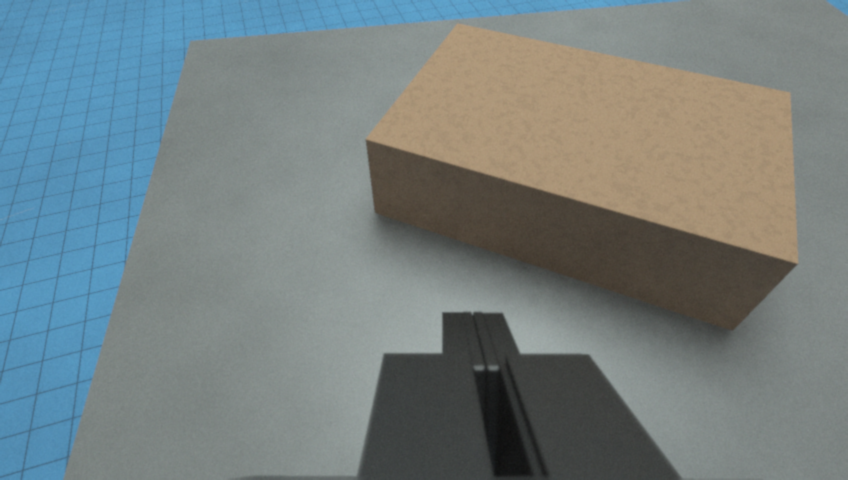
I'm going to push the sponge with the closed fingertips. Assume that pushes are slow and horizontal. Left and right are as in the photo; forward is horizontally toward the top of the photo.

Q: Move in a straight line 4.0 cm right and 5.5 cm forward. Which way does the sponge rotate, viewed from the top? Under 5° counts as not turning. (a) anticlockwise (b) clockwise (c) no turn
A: a

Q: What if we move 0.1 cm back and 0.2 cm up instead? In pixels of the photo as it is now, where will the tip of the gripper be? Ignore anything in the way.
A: (472, 361)

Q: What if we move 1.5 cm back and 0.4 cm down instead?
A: (472, 428)
